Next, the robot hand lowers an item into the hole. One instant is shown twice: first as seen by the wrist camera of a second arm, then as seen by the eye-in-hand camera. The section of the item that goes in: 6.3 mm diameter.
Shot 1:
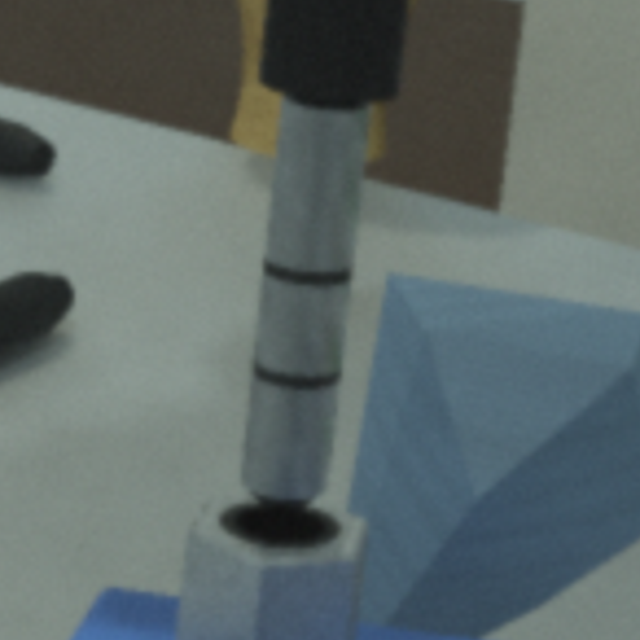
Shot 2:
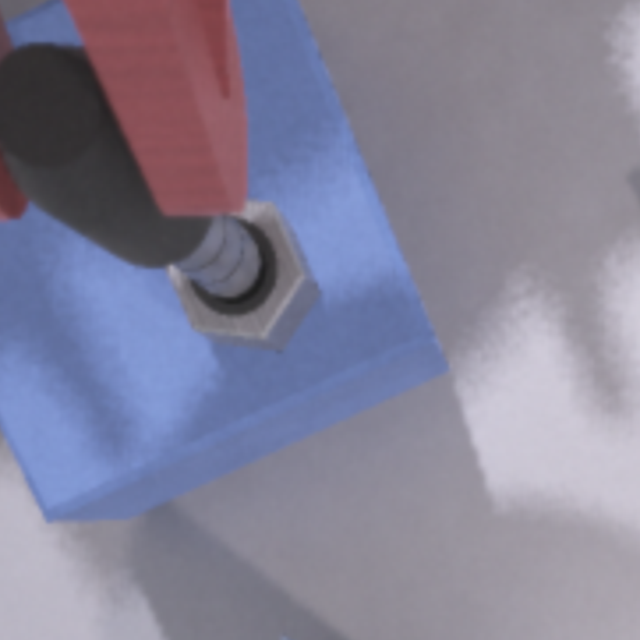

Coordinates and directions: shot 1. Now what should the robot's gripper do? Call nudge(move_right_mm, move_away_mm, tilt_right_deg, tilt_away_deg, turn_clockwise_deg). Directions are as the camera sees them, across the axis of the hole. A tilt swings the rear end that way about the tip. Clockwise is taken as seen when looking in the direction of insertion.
nudge(0.0, 0.1, 0, 0, 0)
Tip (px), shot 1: [282, 495]
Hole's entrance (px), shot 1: [280, 524]
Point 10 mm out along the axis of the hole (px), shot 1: [295, 390]
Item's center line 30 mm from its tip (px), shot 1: [328, 87]
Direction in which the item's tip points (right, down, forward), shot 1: [-0.12, 0.99, 0.11]
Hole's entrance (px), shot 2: [231, 266]
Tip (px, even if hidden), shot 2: [227, 261]
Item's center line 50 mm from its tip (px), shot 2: [66, 125]
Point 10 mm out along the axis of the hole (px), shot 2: [210, 248]
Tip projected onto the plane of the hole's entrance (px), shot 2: [231, 265]
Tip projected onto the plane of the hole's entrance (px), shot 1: [279, 524]
